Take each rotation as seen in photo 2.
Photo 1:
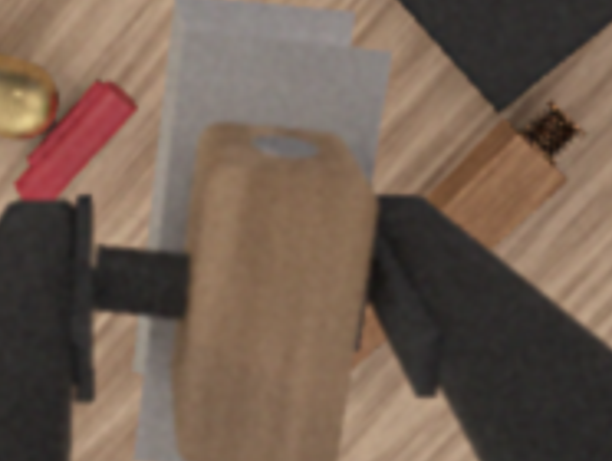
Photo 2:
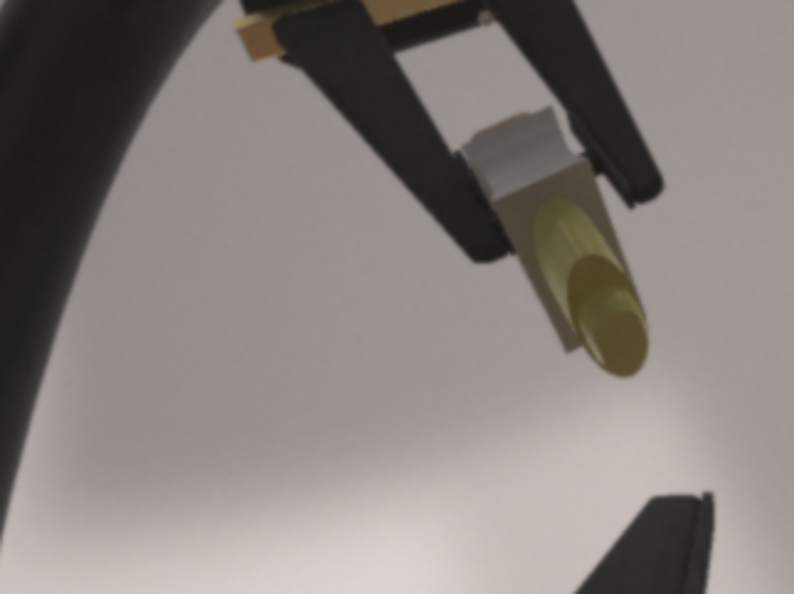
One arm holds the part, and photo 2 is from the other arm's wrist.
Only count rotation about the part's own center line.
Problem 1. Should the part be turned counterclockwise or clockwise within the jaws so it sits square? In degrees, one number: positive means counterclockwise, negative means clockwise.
-6
